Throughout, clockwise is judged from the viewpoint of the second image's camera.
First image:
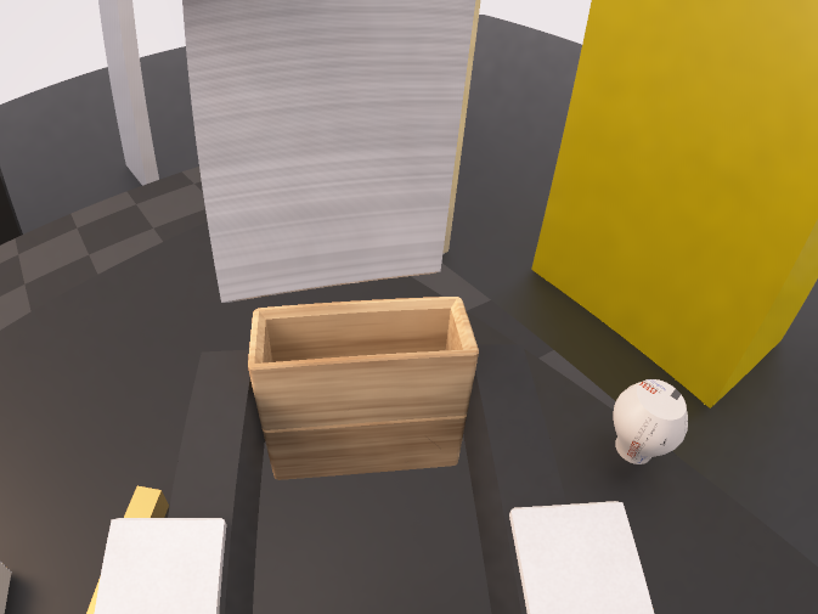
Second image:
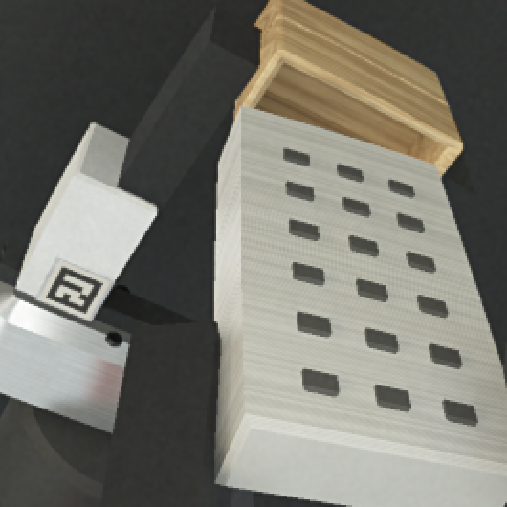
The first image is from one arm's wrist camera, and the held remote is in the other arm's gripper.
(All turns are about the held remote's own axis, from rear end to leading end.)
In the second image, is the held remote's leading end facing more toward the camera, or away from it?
Away
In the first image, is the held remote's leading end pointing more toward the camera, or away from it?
Away
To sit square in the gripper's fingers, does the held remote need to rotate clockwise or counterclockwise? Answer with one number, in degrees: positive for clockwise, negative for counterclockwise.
-25
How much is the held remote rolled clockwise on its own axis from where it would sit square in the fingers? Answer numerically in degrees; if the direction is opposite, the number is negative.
+25
